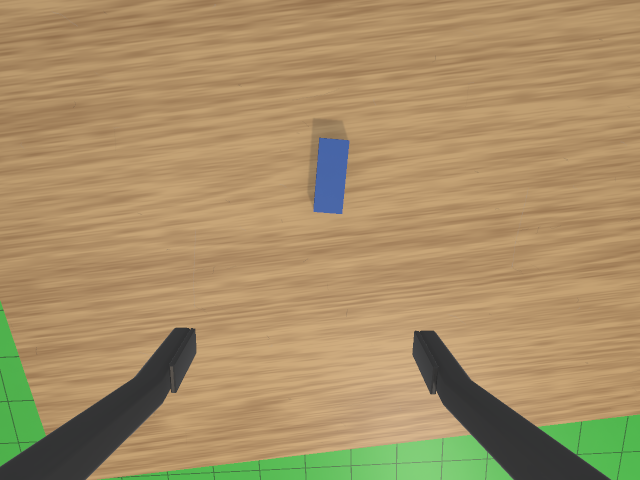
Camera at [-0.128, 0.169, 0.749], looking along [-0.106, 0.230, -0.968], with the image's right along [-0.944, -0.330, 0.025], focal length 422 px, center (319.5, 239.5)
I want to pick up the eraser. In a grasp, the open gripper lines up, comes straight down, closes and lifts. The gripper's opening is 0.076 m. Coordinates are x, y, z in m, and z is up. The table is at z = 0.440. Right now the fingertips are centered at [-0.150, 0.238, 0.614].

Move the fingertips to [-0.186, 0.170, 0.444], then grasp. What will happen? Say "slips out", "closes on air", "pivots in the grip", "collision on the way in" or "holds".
collision on the way in

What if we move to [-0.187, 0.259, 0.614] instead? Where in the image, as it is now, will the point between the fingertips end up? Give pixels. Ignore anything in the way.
[381, 418]

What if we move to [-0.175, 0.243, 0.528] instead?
[346, 287]

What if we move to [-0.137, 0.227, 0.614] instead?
[281, 304]

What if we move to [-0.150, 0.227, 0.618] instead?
[315, 318]
